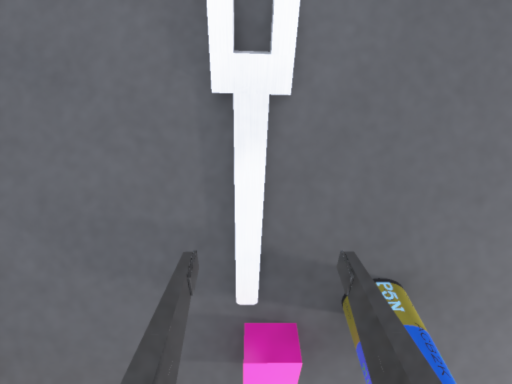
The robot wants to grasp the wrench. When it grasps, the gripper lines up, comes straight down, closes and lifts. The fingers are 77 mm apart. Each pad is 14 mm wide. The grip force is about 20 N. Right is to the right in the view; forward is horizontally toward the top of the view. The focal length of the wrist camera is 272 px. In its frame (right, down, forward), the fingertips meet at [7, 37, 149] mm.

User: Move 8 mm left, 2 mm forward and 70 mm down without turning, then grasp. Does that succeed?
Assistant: Yes.

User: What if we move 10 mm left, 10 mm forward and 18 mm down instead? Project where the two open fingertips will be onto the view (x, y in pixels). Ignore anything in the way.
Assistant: [183, 223] and [315, 223]

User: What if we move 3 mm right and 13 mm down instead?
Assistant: [207, 242] and [337, 242]

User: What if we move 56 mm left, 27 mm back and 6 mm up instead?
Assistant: [105, 299] and [238, 298]

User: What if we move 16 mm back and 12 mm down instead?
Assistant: [204, 262] and [328, 262]

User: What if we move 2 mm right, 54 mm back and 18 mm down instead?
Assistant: [214, 293] and [322, 292]

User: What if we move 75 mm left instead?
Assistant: [60, 260] and [202, 260]
